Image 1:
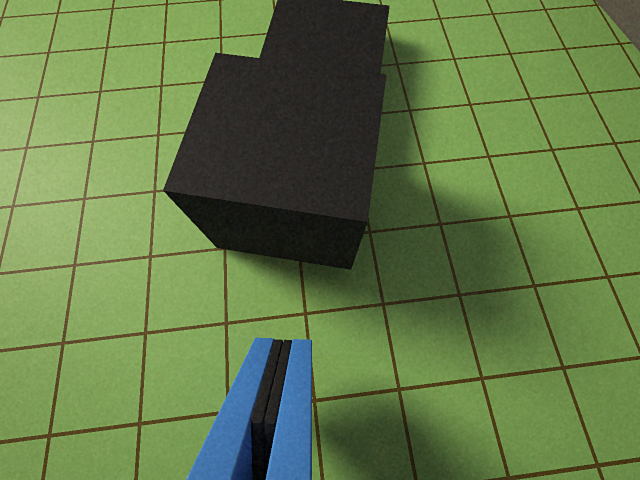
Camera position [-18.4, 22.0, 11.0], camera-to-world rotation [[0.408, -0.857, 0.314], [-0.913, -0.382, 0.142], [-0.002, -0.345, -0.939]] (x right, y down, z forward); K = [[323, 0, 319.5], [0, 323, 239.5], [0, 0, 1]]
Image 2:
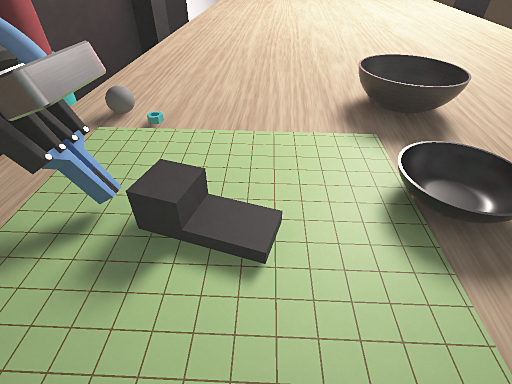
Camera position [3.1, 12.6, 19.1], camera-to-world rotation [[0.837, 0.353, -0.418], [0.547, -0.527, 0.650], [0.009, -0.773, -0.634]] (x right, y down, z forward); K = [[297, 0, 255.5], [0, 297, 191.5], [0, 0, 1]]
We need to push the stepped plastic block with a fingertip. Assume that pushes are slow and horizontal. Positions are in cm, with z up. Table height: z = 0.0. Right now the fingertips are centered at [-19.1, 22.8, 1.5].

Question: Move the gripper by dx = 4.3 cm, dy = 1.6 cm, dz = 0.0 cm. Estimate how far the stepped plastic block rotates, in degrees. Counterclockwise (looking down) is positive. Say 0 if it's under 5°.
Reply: 0
